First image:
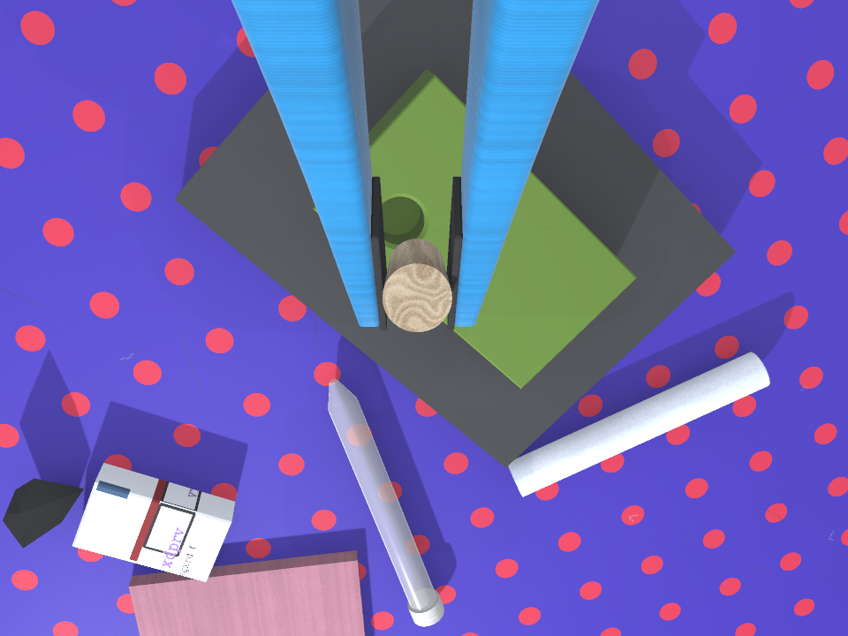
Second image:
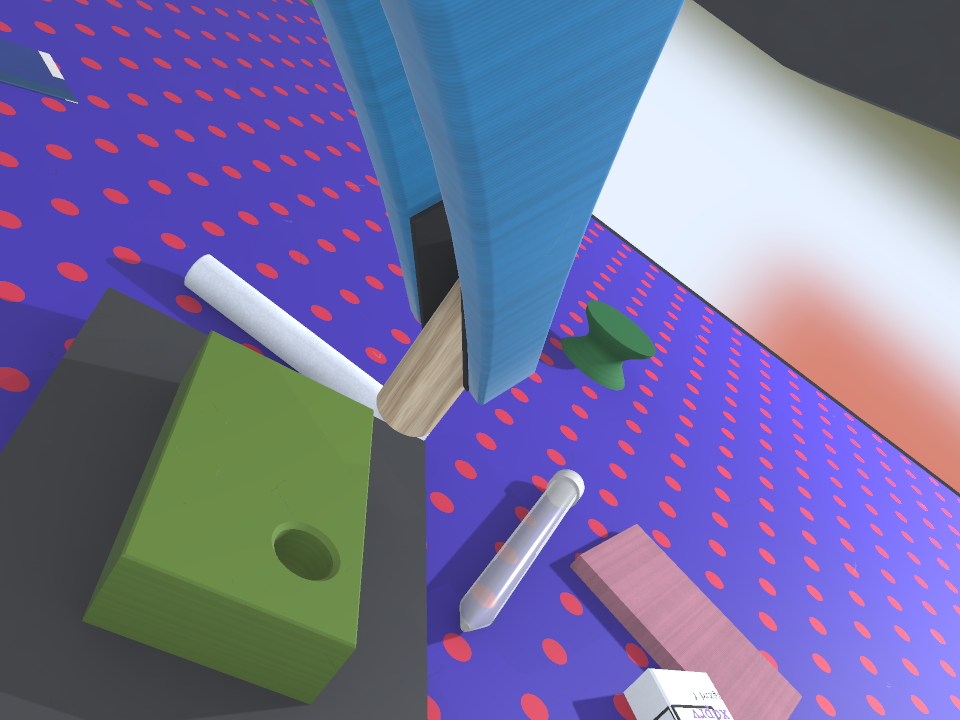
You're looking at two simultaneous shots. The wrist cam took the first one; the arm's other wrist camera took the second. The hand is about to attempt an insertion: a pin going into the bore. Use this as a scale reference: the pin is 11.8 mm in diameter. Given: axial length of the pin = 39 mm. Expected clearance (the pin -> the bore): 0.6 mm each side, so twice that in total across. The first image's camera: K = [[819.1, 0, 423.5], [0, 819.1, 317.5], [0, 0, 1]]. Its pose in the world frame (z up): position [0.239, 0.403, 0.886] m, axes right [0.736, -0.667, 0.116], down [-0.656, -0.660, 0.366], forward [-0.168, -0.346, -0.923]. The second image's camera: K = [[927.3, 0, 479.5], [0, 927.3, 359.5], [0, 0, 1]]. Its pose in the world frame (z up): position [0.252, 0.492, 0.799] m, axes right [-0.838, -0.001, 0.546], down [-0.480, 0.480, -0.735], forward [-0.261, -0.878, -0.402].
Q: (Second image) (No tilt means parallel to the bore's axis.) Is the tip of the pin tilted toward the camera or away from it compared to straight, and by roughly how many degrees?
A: Away from the camera, 12°
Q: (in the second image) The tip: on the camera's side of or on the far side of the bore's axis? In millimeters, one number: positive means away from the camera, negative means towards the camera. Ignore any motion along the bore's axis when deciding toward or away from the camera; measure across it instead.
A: -0.5
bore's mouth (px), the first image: (400, 221)
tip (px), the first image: (416, 266)
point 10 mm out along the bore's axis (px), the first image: (403, 232)
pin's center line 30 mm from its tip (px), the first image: (417, 289)
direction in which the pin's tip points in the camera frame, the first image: [-0.01, -0.20, 0.98]
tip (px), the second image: (405, 410)
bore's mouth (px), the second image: (306, 550)
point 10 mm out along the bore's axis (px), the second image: (330, 516)
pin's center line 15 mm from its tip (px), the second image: (445, 356)
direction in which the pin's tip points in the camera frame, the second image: [-0.50, 0.65, 0.58]
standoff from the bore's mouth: 38.8 mm
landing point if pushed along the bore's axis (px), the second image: (304, 551)
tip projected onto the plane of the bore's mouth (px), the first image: (400, 219)
